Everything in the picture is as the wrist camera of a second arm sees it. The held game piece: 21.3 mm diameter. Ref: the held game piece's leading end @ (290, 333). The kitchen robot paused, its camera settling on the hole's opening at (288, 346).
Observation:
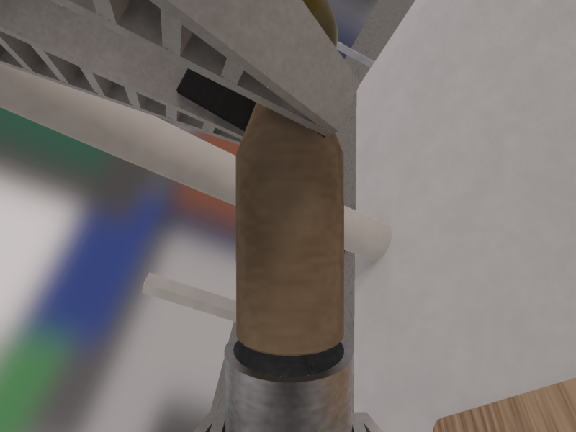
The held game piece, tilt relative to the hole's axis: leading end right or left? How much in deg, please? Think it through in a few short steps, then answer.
Leading end at (290, 333)
30 mm back along its center line: (289, 183)
If it were straight, that would be at (291, 183)
The difference has a component of 1.5 px left
At about 5.07 px/mm, that's 1.5 / 5.07 = 0.3 mm
Its back end leans asin(0.3 / 30) = 1° that way, so its leading end points right
Final answer: 1° right
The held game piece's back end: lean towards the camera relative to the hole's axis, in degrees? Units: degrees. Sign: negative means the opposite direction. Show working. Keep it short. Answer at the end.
If it were straight, the held game piece would be seen about 67° from end-on
It's seen about 70° from end-on
Its back end leans 70 - 67 = 3° away from the camera, so its leading end points towards the camera
Final answer: -3
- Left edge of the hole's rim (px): (234, 346)
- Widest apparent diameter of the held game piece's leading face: 103 px
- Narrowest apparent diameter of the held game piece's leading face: 38 px
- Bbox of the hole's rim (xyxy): [233, 325, 344, 376]
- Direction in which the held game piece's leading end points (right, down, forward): [0.00, 1.00, 0.00]
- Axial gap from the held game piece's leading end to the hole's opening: 2.6 mm
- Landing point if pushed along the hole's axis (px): (290, 346)
